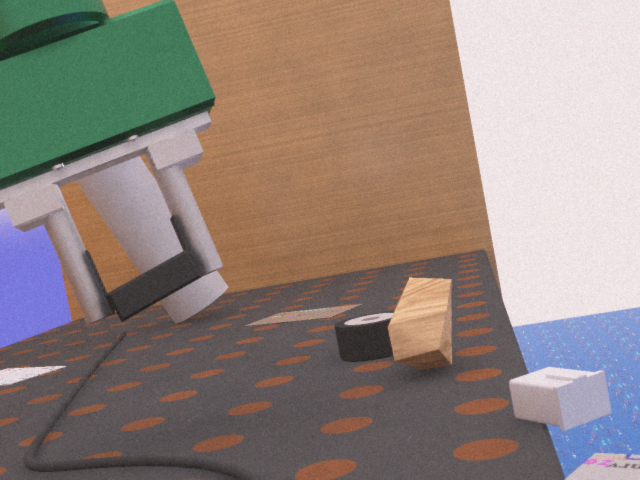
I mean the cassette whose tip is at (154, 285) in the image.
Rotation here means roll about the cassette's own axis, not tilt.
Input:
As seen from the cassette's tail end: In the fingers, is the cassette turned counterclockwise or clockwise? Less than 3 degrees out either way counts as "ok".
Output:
Clockwise
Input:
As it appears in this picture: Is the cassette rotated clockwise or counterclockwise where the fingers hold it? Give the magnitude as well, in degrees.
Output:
Counterclockwise, 6 degrees
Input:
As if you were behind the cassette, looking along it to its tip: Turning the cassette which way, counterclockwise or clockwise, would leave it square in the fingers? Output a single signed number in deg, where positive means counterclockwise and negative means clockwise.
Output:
6
